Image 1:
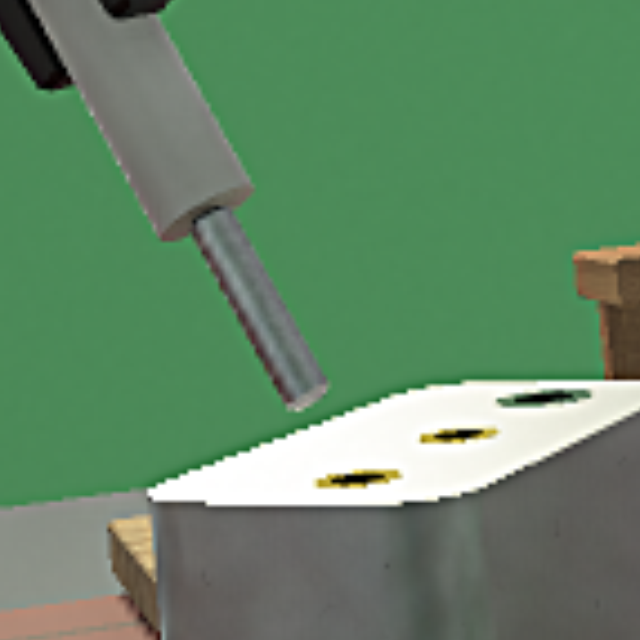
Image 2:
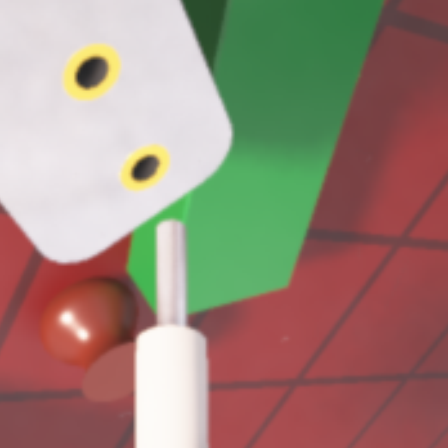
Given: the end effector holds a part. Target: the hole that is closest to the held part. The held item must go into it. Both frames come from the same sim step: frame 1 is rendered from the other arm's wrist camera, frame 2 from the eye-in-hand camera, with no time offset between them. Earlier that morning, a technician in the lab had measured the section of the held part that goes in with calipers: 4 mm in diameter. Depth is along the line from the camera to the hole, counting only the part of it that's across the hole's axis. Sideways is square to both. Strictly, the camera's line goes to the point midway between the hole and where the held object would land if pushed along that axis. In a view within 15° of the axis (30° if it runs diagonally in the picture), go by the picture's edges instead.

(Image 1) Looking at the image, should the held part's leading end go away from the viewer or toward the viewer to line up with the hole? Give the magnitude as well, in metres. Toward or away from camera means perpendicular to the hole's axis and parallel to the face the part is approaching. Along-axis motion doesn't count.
Away, 0.0029 m
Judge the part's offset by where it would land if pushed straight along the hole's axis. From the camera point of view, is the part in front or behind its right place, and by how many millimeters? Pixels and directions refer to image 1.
In front, 2.9 mm
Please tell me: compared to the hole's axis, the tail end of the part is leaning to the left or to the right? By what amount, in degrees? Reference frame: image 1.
Left, 24 degrees
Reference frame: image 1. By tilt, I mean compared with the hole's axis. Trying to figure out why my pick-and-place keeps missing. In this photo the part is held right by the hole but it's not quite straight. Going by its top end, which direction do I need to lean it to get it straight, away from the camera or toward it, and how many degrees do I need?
Toward the camera, 16°
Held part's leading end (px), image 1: (311,402)
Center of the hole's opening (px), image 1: (357,479)
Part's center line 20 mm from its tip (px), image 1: (195,193)
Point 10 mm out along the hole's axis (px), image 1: (346,358)
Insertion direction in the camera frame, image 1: [0.09, 0.99, -0.05]
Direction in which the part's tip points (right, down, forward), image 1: [0.50, 0.82, -0.27]
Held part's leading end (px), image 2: (171,225)
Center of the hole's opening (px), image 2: (145,168)
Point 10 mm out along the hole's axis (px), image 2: (179,217)
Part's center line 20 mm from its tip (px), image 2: (171,357)
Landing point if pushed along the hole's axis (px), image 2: (147,191)
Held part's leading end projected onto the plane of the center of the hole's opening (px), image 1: (319,489)
